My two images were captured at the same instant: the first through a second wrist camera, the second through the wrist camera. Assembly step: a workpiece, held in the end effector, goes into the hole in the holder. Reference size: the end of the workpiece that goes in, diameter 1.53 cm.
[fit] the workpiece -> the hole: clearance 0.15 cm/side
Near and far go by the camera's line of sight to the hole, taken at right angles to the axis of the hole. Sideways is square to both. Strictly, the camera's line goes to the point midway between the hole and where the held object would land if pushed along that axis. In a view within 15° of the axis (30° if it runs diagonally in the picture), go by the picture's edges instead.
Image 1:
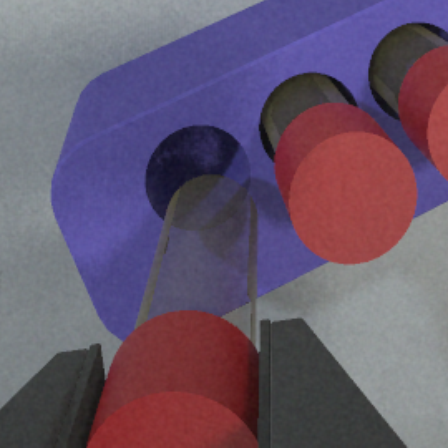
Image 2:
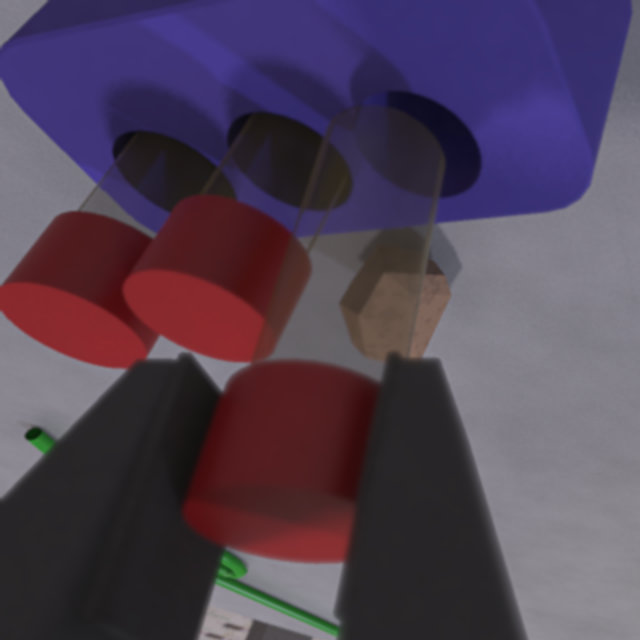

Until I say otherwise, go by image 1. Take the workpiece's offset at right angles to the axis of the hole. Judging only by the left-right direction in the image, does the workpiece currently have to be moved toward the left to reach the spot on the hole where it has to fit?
Yes
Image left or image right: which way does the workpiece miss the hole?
Image right
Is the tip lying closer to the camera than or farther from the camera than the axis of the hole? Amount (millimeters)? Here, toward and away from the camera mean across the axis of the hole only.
4.4 mm farther
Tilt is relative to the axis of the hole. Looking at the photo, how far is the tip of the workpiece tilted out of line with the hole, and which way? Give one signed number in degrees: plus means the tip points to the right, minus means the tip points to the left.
8°
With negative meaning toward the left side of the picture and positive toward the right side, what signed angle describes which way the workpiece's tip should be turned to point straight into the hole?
-8°
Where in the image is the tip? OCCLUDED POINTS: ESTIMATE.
[212, 217]
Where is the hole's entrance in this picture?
[198, 177]
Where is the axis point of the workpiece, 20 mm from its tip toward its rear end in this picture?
[202, 285]
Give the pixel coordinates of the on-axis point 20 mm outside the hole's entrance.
[206, 232]
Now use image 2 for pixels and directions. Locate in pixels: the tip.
[386, 150]
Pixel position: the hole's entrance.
[418, 147]
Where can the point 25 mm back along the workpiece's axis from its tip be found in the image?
[350, 293]
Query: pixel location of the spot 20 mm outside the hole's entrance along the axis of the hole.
[373, 248]
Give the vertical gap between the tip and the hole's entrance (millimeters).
6.3
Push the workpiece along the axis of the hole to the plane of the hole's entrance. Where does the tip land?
[401, 120]
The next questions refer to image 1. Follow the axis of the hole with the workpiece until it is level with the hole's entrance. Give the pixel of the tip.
[209, 201]
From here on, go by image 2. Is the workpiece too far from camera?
No
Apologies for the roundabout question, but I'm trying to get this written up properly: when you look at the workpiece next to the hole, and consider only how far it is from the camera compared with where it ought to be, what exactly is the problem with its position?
It's too close to the camera
